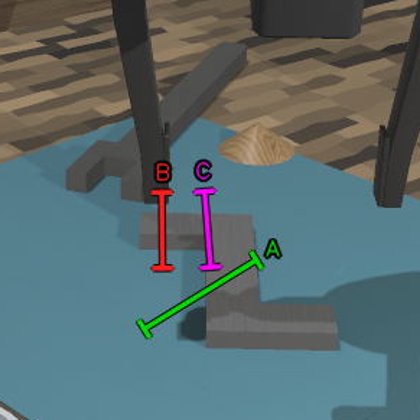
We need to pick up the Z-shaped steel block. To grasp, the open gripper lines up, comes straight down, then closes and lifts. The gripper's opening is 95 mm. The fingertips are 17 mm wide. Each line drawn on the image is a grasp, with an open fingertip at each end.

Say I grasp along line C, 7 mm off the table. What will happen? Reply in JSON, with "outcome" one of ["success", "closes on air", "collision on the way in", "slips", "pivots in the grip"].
{"outcome": "collision on the way in"}
